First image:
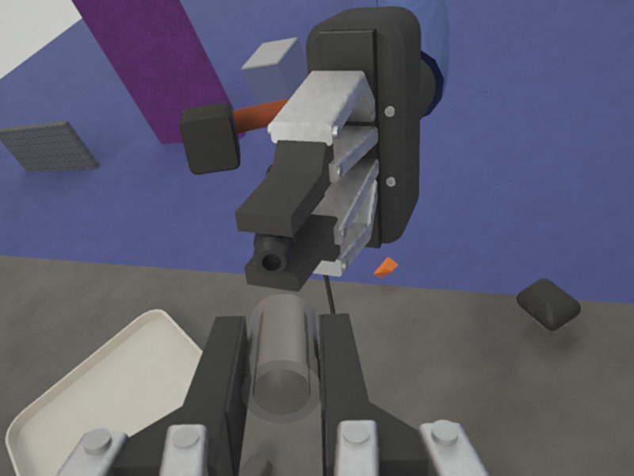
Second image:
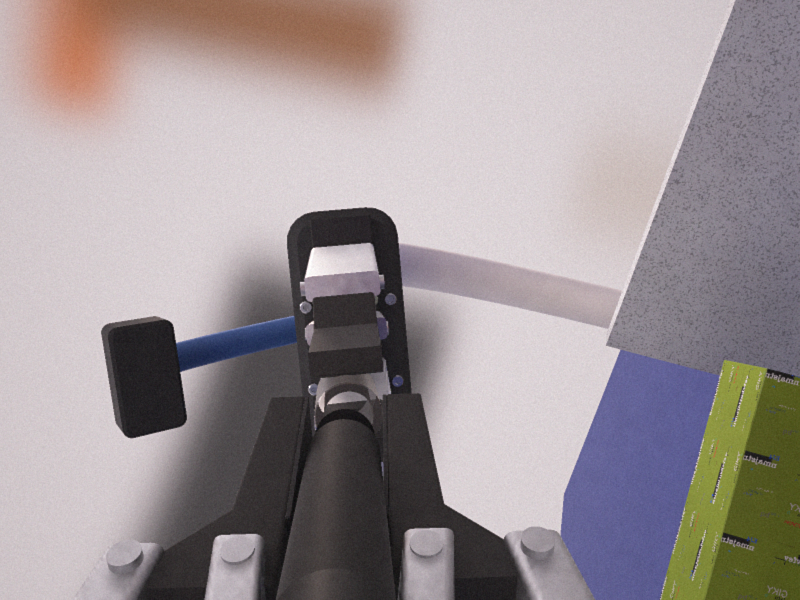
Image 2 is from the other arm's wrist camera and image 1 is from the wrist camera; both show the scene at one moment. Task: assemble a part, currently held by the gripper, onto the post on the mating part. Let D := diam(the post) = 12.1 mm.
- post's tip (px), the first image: (271, 262)
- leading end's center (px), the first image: (283, 321)
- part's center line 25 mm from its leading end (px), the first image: (281, 385)
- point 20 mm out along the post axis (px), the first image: (267, 298)
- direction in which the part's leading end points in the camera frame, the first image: [-0.04, -0.42, 0.91]
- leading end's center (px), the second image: (348, 416)
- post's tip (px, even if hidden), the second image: (345, 433)
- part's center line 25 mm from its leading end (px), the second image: (346, 395)
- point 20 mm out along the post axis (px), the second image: (346, 408)
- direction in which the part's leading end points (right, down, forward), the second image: [0.10, 0.07, -0.99]
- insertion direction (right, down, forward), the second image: [0.06, 0.11, -0.99]
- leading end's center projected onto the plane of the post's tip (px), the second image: (347, 457)
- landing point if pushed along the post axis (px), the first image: (287, 262)
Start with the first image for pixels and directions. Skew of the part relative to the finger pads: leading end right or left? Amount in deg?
left, 2°
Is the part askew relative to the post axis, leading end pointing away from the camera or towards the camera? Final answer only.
away
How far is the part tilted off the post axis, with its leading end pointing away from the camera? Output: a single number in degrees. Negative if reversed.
+2
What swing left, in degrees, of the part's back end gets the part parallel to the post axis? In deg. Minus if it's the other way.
+1
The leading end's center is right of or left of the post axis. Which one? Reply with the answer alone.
right
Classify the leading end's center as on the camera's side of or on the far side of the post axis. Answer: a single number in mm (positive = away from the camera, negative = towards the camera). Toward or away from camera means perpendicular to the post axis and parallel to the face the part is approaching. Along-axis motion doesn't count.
-1
